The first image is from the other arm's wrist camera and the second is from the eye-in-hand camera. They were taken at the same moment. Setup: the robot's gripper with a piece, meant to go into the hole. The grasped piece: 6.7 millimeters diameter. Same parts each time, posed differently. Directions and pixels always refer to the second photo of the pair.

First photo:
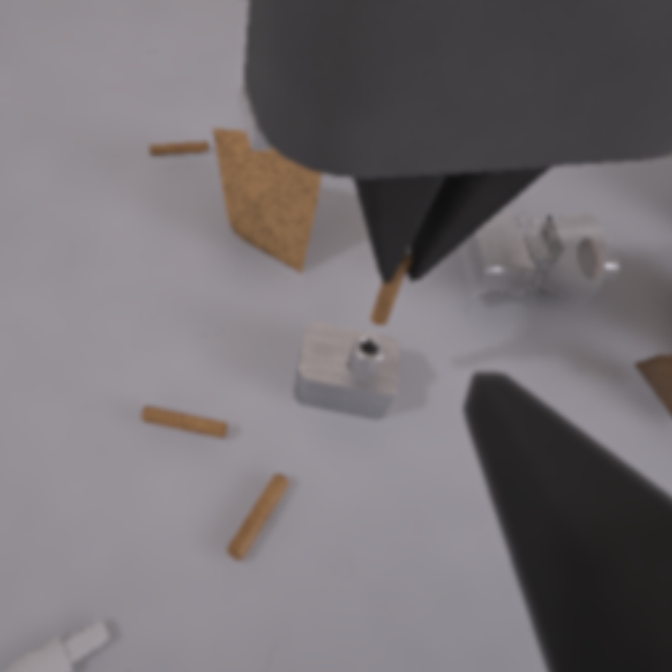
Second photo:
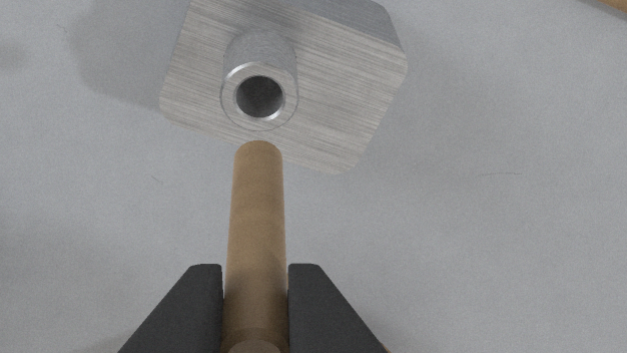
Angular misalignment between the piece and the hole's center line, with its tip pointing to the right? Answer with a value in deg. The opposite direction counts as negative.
0

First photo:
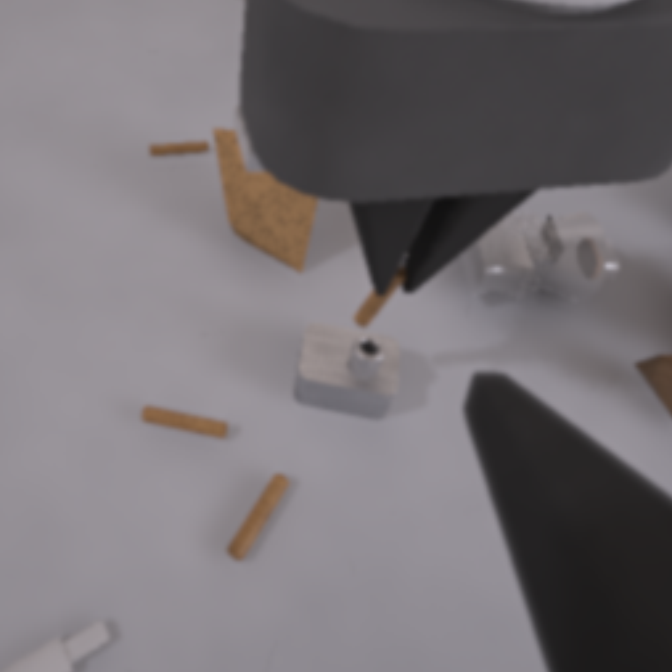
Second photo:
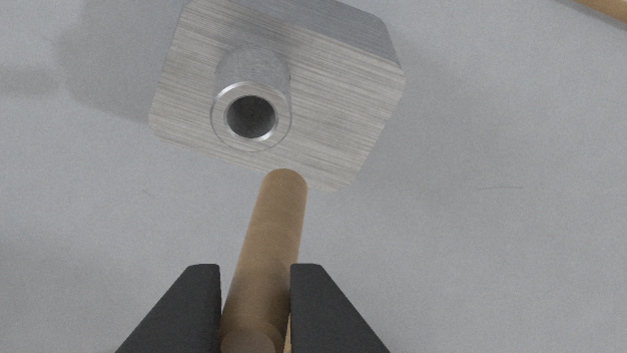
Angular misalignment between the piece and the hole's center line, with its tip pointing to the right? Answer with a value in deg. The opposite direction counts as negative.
+7
